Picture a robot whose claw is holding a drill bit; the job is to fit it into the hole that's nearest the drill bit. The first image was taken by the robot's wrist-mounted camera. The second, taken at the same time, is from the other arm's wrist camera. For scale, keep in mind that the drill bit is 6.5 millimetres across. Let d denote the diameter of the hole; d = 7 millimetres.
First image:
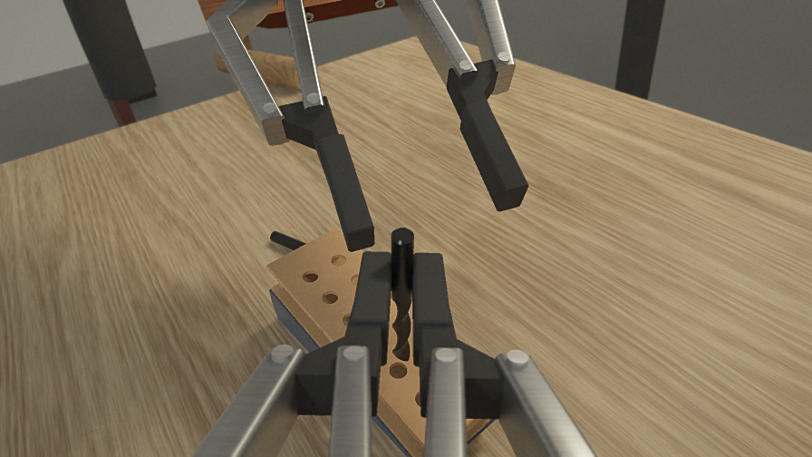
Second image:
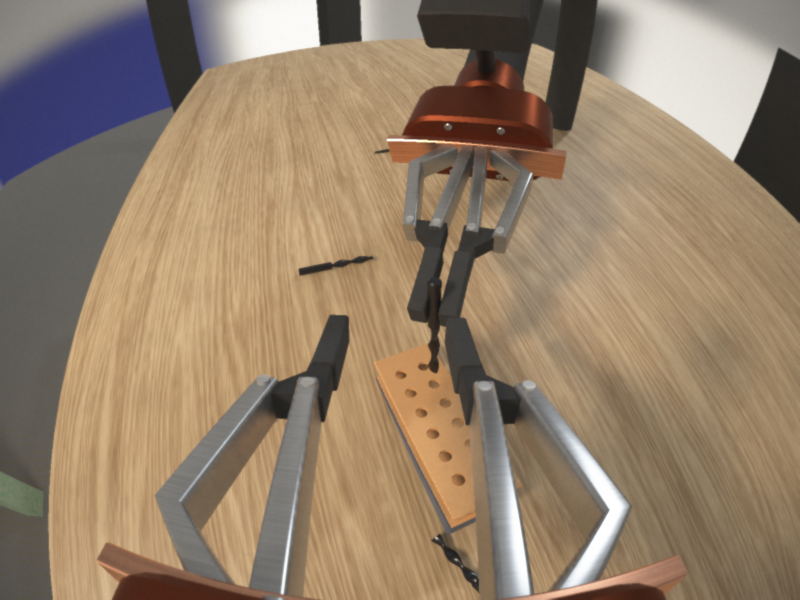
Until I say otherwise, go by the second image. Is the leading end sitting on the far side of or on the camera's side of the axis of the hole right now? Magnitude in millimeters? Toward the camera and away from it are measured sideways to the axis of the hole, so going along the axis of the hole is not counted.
Far side, 1 mm
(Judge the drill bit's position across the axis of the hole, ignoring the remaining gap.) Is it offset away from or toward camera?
Away
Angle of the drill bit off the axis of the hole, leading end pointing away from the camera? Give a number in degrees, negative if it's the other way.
-1.0
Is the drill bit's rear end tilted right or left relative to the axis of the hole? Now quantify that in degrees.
Right, 0.7 degrees
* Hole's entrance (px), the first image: (398, 370)
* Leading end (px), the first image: (401, 356)
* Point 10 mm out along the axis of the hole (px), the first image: (398, 355)
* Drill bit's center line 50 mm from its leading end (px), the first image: (402, 266)
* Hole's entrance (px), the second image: (434, 383)
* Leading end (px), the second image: (433, 370)
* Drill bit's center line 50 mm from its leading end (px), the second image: (434, 303)
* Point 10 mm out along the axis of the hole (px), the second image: (434, 373)
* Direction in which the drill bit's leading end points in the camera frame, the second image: [0.05, 0.77, 0.64]
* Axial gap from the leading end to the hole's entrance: 12 mm
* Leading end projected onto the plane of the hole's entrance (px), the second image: (433, 382)
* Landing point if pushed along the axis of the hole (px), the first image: (400, 373)
